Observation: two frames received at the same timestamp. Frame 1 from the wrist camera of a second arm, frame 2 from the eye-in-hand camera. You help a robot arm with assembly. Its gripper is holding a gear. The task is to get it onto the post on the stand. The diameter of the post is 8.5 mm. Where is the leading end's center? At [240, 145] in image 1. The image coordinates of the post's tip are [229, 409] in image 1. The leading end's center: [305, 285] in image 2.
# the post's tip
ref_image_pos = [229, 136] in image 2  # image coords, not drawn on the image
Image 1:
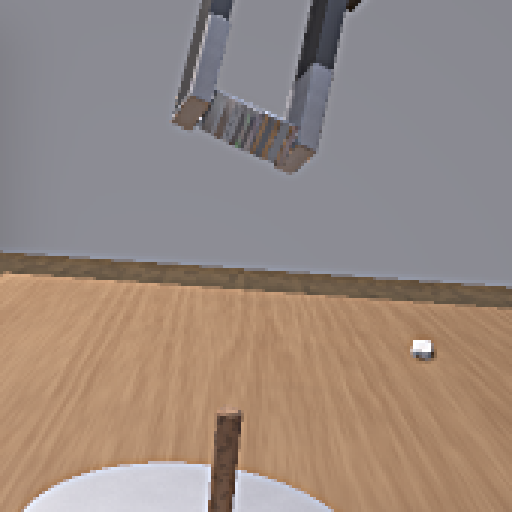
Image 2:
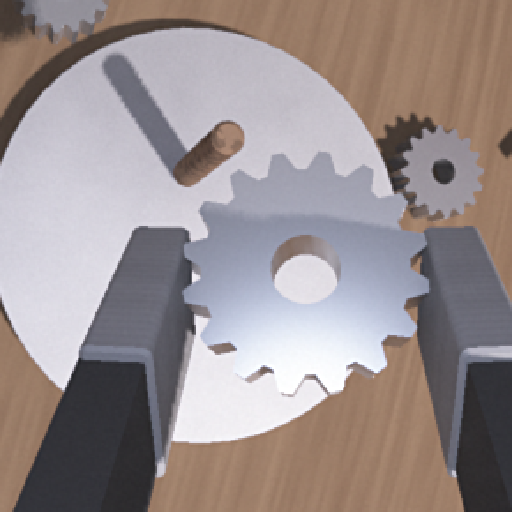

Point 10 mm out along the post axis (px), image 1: [232, 379]
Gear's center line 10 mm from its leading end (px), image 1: [253, 115]
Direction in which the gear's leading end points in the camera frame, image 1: [-0.38, 0.83, 0.42]
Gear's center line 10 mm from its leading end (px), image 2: [305, 272]
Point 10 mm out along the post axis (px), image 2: [239, 127]
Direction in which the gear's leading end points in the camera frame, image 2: [0.00, 0.38, 0.93]
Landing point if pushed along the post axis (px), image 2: [196, 296]
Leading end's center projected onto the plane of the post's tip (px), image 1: [220, 372]

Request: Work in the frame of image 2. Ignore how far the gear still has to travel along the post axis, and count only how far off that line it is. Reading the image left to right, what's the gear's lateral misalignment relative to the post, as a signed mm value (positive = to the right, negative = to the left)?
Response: -7 mm

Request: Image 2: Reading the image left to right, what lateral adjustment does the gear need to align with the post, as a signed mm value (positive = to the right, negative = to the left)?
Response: +7 mm

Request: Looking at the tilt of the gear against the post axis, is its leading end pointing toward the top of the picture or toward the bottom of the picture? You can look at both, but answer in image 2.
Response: Down

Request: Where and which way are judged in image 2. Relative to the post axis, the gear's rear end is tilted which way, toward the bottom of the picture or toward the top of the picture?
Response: Up

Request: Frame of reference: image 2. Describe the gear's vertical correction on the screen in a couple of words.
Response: Move it up

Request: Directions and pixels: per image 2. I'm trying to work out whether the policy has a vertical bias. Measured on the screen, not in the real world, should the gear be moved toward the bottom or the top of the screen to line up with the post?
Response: Top

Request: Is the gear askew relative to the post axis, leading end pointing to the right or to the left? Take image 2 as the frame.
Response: Right

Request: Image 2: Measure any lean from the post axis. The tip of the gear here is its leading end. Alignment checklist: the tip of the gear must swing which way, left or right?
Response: left
